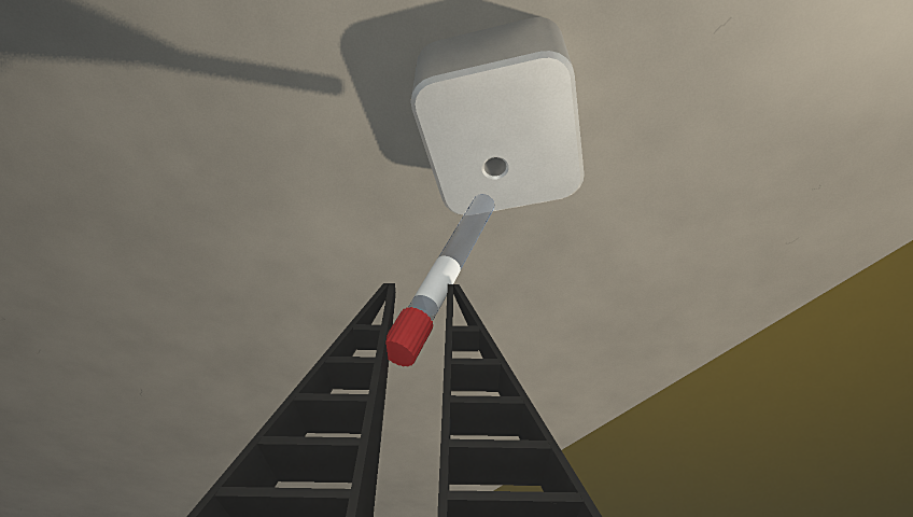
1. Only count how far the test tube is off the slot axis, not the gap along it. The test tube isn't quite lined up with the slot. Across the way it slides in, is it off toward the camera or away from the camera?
toward

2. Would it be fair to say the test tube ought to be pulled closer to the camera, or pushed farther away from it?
pushed

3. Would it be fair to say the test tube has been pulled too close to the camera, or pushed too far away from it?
pulled

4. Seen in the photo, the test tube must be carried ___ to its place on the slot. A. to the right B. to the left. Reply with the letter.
A

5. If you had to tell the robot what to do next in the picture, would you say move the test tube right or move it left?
I'd say move it right.

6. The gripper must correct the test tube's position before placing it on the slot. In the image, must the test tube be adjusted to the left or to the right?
To the right

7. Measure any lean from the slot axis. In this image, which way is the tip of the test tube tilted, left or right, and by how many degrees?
Right, 20.2 degrees

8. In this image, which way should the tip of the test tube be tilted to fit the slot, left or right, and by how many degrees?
Left, 20.2 degrees

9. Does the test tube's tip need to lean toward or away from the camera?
It needs to lean toward the camera.

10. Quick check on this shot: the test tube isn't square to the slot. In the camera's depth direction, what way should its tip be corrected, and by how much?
Toward the camera, 3.1°
